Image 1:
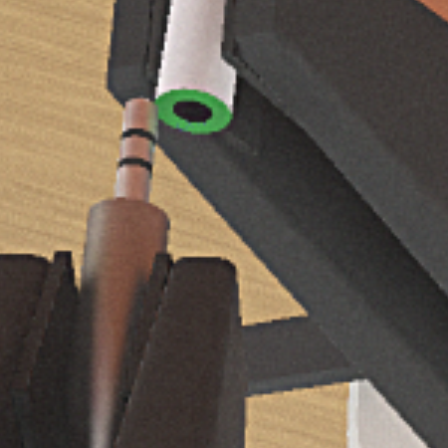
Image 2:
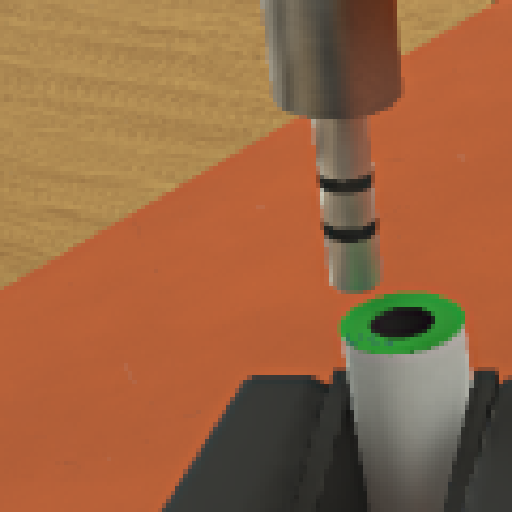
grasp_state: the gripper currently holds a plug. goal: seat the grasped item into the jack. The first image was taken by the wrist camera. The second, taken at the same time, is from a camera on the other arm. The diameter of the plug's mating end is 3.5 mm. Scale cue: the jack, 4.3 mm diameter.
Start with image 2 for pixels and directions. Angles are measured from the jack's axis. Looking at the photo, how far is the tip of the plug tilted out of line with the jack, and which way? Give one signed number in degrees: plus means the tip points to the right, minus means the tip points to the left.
-2.7°
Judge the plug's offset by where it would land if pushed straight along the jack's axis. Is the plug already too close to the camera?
No
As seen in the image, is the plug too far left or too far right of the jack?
Too far left
